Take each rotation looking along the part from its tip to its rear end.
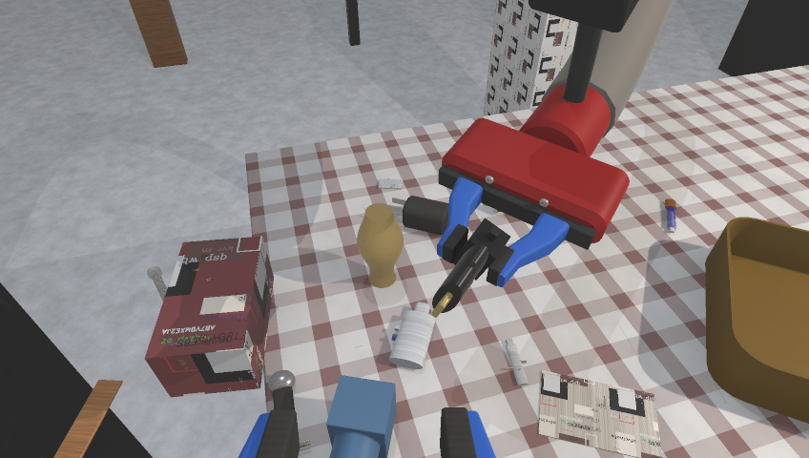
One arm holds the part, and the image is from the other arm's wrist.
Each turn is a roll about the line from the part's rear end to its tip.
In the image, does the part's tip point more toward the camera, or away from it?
toward
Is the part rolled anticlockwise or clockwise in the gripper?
clockwise
